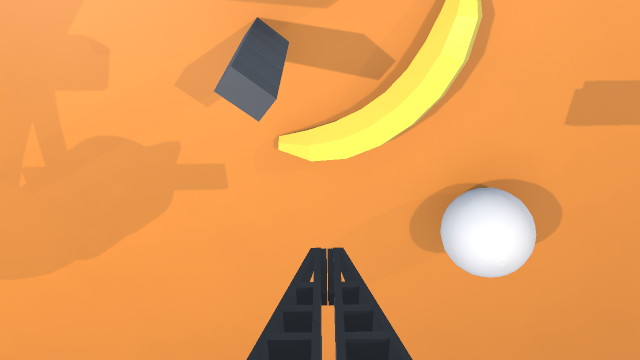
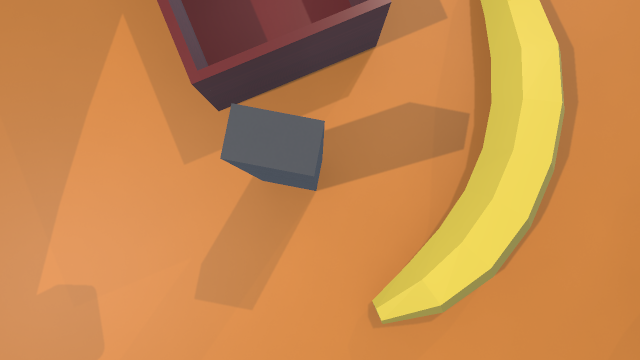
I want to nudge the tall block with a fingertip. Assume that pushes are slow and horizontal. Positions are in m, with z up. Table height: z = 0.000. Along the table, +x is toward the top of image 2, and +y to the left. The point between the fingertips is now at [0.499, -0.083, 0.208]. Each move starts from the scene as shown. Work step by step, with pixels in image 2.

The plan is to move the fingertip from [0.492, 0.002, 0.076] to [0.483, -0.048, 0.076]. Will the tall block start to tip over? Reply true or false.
Center of mass: [285, 159]
Path: [116, 118] to [275, 149]
The push is 0.076 m up, and the edge of the base is 0.013 m past the center of mass.
Tipping takes table friction over about 0.2, and most tables have more.
Answer: true

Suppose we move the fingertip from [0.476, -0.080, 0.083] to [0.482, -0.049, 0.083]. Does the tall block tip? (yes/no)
Center of mass: [285, 159]
Path: [380, 166] to [276, 146]
The push is 0.083 m up, and the edge of the base is 0.013 m past the center of mass.
Tipping takes table friction over about 0.2, and most tables have more.
Answer: yes
